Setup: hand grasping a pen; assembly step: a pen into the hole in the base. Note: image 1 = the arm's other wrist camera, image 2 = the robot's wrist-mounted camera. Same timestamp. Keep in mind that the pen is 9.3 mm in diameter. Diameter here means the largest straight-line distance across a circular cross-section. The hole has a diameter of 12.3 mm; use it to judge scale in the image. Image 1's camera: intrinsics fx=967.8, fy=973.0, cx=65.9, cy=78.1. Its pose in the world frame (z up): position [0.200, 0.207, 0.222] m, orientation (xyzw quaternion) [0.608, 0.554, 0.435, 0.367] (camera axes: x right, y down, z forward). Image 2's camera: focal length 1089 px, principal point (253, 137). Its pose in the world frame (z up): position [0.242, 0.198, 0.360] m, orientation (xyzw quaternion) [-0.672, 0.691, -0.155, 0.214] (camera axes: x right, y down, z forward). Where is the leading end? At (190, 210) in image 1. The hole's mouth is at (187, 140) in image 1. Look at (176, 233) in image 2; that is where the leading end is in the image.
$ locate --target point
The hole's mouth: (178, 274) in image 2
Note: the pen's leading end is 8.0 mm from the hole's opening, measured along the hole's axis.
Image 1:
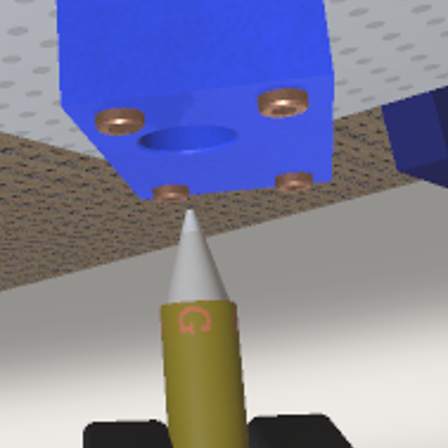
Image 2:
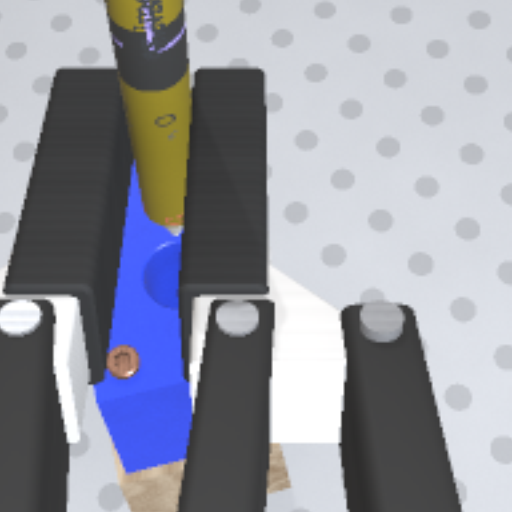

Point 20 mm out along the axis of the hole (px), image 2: (170, 221)
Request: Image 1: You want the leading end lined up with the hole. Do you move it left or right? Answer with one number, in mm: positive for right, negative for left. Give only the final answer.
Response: 0
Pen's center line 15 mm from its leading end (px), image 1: (200, 333)
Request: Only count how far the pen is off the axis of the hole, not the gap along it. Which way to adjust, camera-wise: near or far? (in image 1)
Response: Near.
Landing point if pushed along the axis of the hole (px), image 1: (185, 148)
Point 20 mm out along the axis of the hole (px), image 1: (202, 303)
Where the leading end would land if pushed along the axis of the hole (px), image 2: (179, 254)
